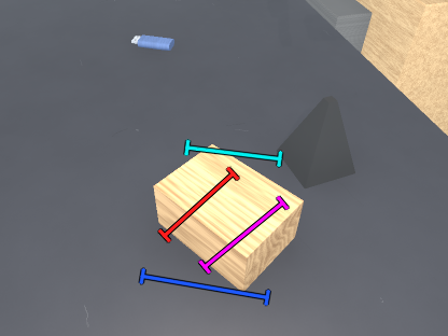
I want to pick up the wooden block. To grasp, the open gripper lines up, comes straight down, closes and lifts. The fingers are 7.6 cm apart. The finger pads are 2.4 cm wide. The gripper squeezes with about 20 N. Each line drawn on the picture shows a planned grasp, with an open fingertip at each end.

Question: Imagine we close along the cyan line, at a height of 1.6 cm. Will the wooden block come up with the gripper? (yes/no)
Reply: no
